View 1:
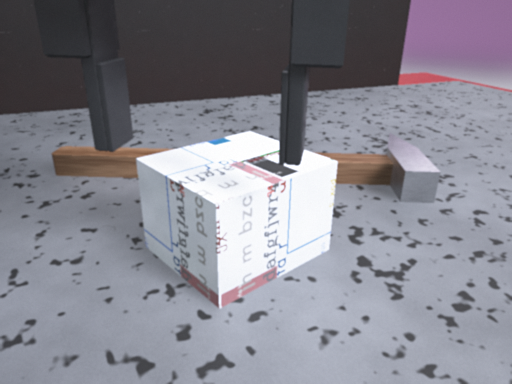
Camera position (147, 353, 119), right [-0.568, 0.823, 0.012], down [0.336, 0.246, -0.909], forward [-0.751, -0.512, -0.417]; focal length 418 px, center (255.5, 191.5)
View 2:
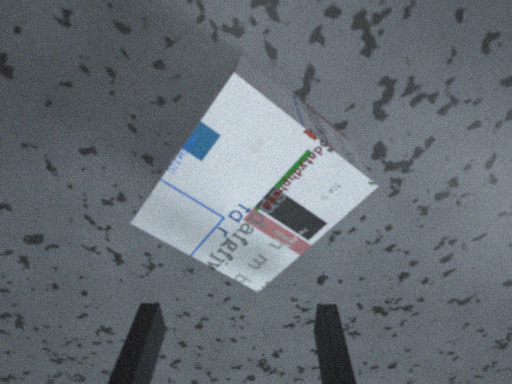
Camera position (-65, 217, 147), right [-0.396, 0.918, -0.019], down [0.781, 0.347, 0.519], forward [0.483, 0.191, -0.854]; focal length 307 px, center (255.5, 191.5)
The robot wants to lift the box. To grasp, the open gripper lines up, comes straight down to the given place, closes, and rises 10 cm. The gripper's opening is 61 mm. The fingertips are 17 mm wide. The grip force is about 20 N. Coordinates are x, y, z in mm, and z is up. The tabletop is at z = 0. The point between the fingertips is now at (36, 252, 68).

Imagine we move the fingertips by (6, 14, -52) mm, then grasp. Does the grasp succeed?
No.

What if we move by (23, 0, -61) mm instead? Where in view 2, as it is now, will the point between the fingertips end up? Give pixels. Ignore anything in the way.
(231, 251)

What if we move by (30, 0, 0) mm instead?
(213, 355)
